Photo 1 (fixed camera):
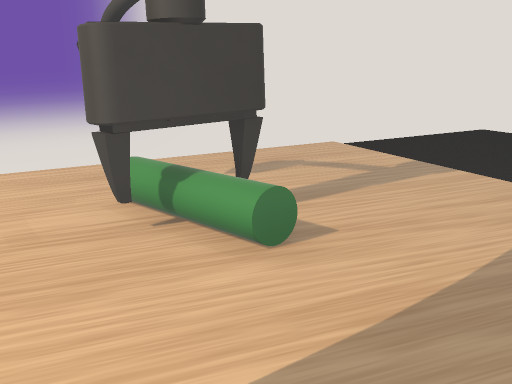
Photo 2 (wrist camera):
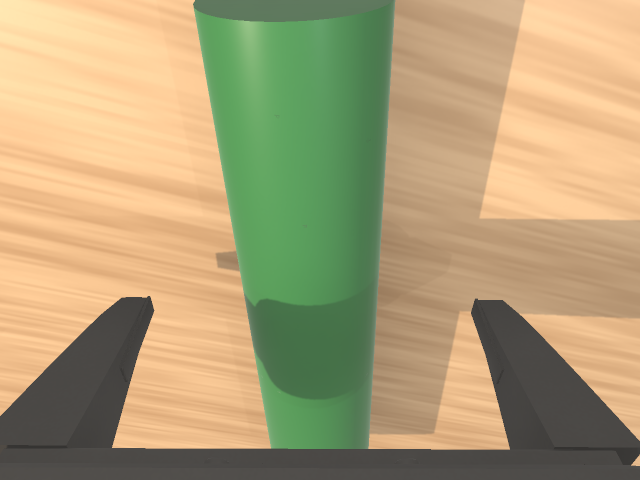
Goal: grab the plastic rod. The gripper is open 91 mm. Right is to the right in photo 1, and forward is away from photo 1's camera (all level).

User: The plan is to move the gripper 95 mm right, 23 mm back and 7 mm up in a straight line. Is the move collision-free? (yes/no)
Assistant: no
